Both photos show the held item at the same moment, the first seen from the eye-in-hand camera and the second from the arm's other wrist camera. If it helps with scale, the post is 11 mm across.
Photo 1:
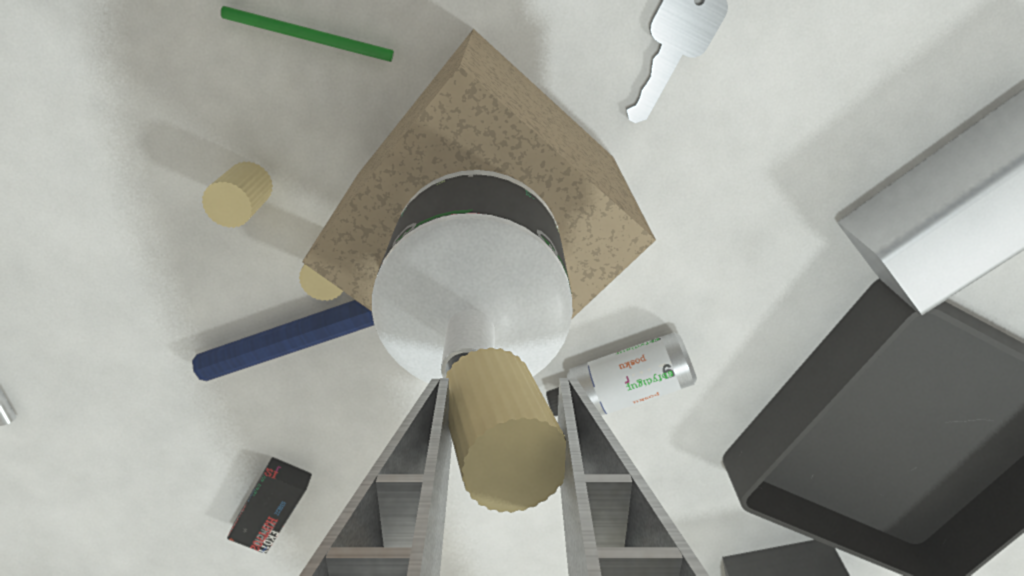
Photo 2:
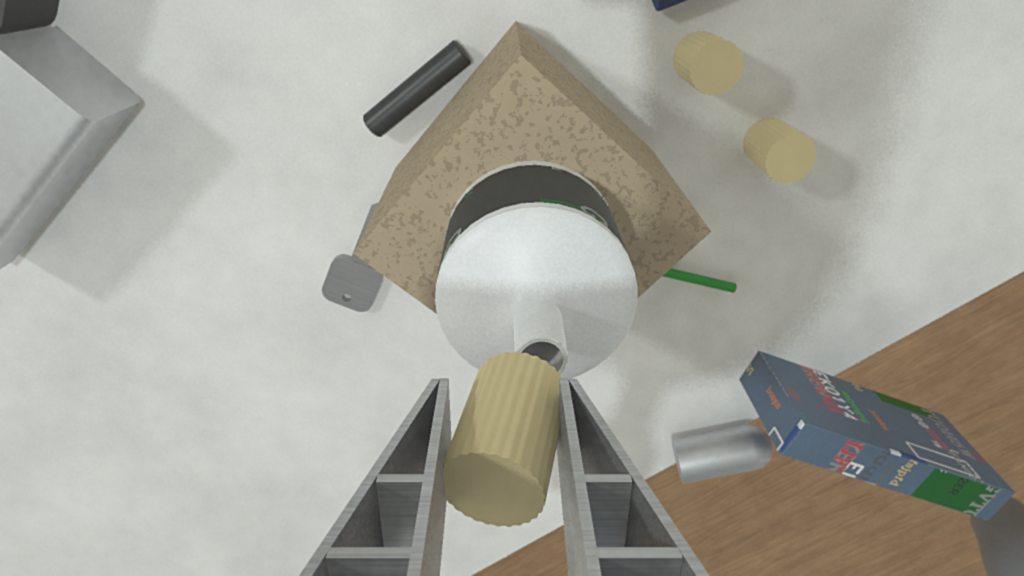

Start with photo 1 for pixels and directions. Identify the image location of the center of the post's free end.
(467, 370)
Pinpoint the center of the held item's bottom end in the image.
(487, 389)
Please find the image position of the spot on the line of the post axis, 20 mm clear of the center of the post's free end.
(461, 434)
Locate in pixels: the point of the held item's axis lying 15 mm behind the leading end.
(503, 431)
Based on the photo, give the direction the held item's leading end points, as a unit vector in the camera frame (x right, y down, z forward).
[-0.22, -0.35, 0.91]
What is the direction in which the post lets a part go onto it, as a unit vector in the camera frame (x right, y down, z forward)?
[0.00, -0.47, 0.88]
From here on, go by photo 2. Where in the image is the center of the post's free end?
(541, 360)
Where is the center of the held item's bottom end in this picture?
(521, 388)
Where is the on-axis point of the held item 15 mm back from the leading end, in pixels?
(504, 444)
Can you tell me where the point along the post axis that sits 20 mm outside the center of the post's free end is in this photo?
(547, 422)
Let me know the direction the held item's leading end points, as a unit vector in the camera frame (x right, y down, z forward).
[0.22, -0.55, 0.81]
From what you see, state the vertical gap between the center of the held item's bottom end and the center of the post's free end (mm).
8 mm
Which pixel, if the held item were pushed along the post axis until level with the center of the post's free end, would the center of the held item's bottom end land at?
(520, 364)
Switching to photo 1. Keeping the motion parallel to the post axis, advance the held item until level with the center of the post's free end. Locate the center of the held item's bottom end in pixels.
(488, 365)
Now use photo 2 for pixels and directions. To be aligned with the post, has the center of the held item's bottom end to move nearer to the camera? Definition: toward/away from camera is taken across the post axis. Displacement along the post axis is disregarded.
Yes
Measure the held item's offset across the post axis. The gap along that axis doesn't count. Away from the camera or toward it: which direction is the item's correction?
Toward the camera.
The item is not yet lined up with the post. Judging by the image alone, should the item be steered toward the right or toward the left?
Toward the right
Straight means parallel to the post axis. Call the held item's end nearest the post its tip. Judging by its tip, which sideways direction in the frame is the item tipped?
Right
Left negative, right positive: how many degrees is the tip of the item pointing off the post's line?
12.9°
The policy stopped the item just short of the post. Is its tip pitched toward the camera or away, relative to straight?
Its tip is pitched toward the camera.
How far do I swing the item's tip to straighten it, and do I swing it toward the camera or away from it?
5.6°, away from the camera
